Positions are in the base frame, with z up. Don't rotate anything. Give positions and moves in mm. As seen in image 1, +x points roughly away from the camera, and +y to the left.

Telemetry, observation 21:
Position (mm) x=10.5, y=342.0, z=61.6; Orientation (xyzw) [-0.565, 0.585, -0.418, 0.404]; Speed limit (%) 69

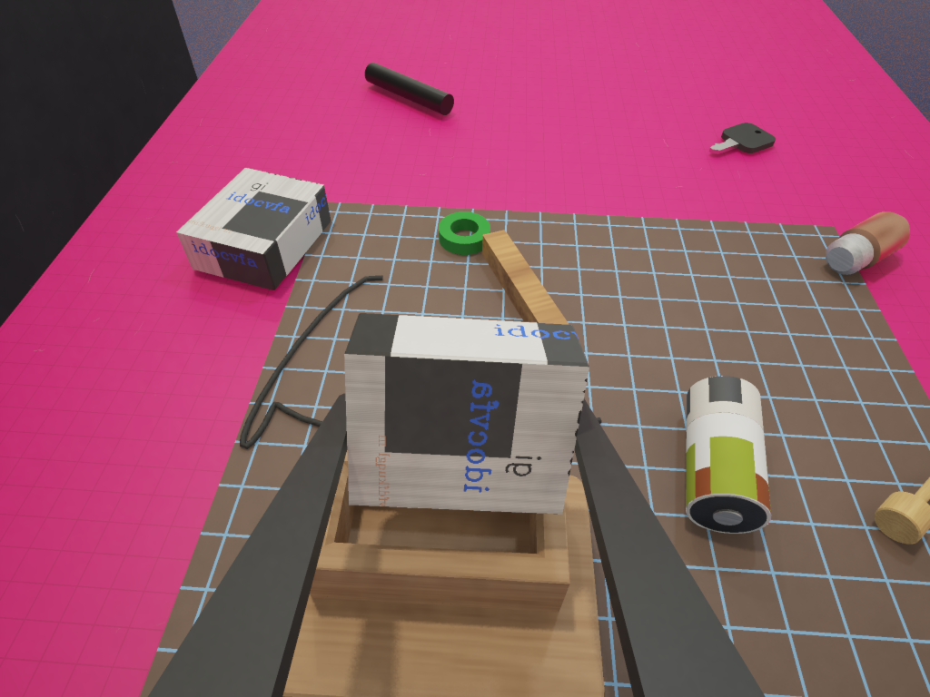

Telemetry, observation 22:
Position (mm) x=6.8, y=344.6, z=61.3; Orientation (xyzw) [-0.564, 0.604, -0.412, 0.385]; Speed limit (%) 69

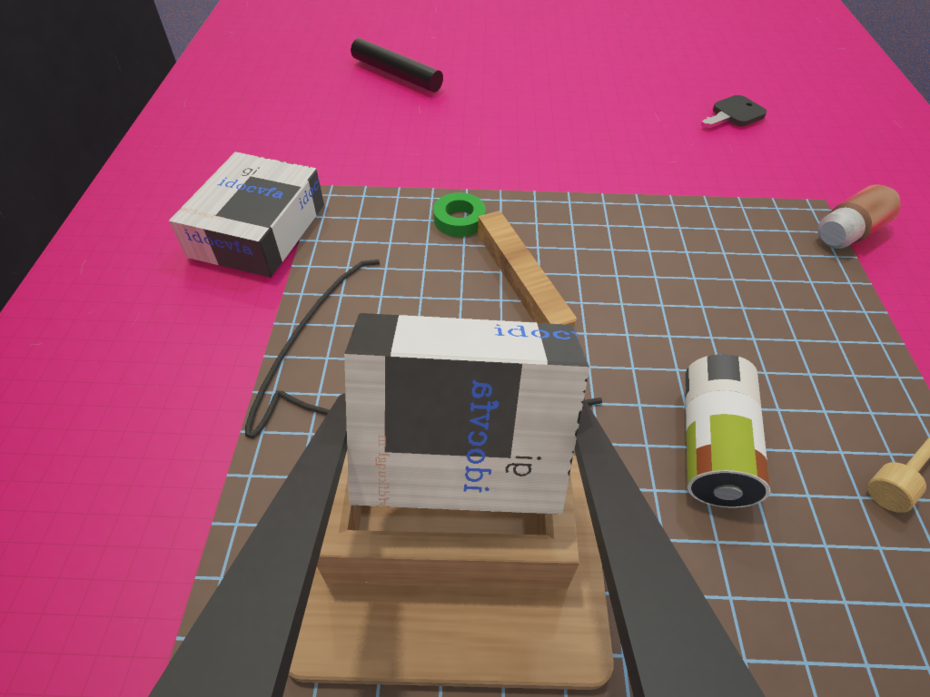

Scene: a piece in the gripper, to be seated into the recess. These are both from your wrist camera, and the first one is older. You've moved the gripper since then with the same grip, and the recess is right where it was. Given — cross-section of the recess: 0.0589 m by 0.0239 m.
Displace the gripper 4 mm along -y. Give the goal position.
x=6.8, y=340.6, z=61.3
